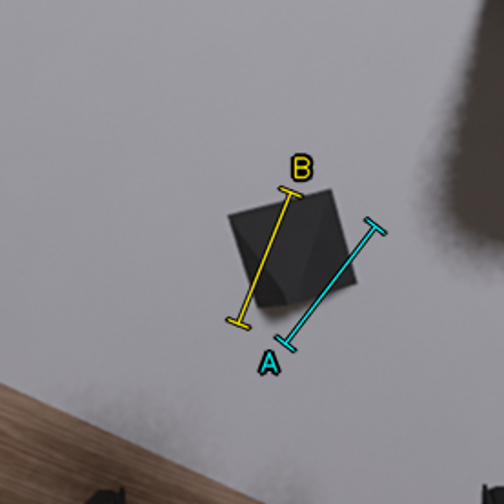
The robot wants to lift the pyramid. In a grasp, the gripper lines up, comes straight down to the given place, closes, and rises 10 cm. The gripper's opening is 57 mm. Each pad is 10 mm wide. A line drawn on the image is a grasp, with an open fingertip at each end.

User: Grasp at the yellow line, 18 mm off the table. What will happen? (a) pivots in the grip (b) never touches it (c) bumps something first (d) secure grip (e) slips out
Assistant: e
